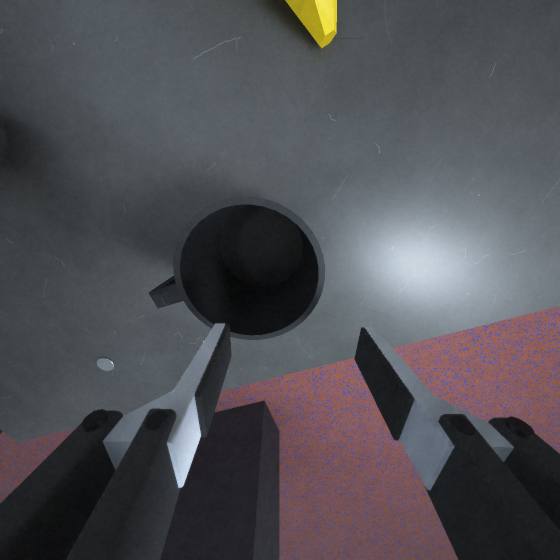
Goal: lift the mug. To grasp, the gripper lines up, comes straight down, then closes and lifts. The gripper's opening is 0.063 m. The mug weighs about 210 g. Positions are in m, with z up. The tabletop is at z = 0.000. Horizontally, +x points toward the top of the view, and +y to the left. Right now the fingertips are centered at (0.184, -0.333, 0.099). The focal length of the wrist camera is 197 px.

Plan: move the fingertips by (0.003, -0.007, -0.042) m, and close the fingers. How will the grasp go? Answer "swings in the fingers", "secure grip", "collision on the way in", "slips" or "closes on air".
secure grip

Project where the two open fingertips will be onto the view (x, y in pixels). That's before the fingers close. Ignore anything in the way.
(254, 297) and (345, 299)

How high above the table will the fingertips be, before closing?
0.057 m
